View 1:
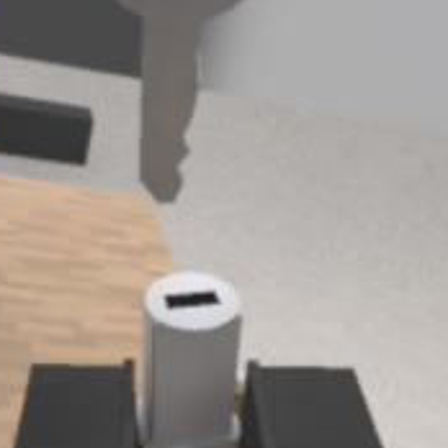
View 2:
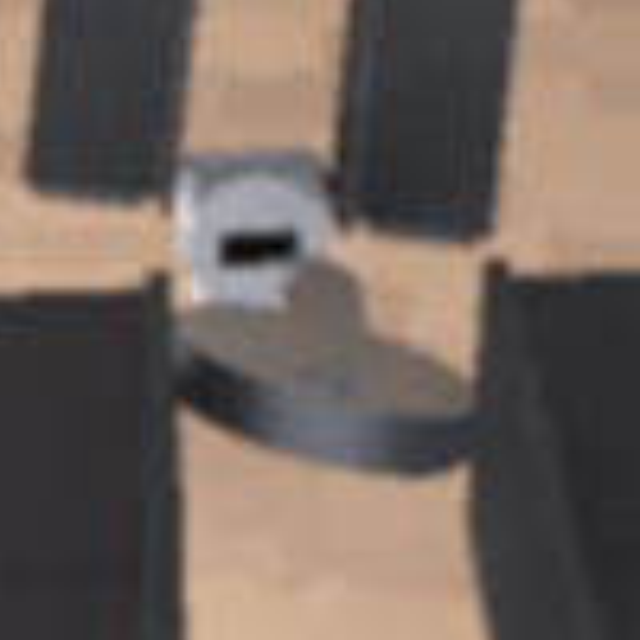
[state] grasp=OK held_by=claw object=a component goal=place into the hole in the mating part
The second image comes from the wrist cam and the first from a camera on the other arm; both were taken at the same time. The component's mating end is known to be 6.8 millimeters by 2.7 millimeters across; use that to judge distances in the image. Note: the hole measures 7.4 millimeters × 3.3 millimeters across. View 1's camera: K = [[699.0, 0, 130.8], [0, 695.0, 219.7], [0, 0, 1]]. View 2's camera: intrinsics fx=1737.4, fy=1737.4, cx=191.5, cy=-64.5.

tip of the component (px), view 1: (166, 198)
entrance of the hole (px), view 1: (191, 300)
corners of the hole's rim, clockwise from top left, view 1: (162, 295), (215, 290), (221, 304), (167, 310)
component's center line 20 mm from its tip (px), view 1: (175, 35)
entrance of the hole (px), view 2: (258, 248)
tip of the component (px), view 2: (311, 272)
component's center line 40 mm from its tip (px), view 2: (323, 428)
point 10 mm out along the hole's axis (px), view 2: (260, 268)
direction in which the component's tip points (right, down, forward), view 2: [0.05, -0.03, 1.00]
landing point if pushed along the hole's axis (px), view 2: (302, 238)
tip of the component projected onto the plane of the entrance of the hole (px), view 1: (164, 305)

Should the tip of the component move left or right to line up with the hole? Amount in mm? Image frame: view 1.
right, 4 mm

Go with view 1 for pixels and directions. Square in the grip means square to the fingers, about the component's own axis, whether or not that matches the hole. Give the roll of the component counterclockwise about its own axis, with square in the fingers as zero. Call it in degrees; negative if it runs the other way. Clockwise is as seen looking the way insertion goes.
-15

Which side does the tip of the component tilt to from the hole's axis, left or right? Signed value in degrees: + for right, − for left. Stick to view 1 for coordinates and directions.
-1

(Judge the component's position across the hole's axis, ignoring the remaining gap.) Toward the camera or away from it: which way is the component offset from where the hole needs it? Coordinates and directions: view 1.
Toward

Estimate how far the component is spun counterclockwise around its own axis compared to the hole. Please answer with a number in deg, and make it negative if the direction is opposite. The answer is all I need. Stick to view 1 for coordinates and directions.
-17

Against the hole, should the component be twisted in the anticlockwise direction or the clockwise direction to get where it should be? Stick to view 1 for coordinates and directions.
anticlockwise

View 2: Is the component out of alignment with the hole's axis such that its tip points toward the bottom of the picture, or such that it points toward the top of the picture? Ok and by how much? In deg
up, 2°
